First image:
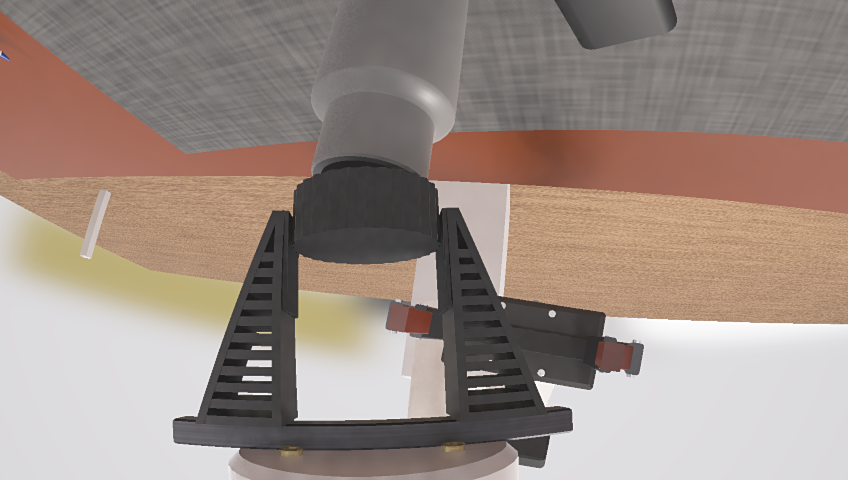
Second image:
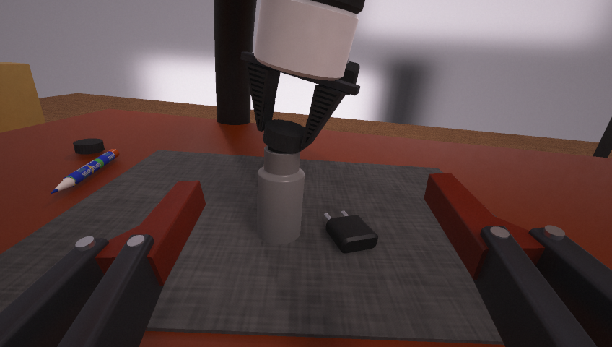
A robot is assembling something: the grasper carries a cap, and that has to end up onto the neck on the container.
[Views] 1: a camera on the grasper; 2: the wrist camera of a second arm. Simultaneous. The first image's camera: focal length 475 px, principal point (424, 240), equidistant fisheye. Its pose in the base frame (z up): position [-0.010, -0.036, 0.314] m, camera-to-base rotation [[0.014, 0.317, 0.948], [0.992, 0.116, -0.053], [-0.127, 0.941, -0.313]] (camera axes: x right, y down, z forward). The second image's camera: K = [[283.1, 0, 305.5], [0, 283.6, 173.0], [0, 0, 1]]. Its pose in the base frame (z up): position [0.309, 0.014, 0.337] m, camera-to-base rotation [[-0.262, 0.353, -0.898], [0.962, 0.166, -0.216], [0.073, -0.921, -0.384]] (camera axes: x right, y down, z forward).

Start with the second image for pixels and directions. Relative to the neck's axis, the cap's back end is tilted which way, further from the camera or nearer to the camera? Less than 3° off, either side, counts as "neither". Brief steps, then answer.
If it were straight, the cap would be seen about 73° from end-on
It's seen about 67° from end-on
Its back end leans 73 - 67 = 6° nearer to the camera, so its leading end points further from the camera
Answer: nearer
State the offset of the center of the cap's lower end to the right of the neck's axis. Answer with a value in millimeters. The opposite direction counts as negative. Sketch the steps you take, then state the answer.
Leading end at (284, 142), neck at (282, 148)
Gap along the axis ≈ 4.3 mm
Pushed straight on, it lands at (283, 147)
Its miss has a component of 1.4 px to the right
Scale that way ≈ 1.22 px/mm
Offset = 1.4 / 1.22 = 1.1 mm
Answer: 1.1
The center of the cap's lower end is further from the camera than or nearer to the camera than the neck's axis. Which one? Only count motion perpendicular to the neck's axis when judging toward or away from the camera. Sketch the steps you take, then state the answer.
The second image: leading end at (284, 142), neck at (282, 148)
The first image: leading end at (365, 195), neck at (367, 183)
Let g be the gap along the axis, d the offset away from the second image's camera, and s the offset to the right in the second image
s ≈ 1.1 mm
In the second image it looks 4.7 mm out along the axis: 0.95 g + 0.31 d = 4.7
In the first image it looks 3.0 mm out along the axis: 0.91 g - 0.35 d - 0.2 s = 3.0
Solving: g = 4.3 mm, d = 2.0 mm
Answer: further
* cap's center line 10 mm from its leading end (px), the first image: (366, 235)
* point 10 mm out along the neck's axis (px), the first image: (361, 220)
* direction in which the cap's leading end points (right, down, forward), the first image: [-0.04, -0.97, 0.26]
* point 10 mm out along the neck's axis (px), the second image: (282, 136)
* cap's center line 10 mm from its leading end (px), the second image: (286, 131)
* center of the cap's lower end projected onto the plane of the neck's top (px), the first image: (368, 179)
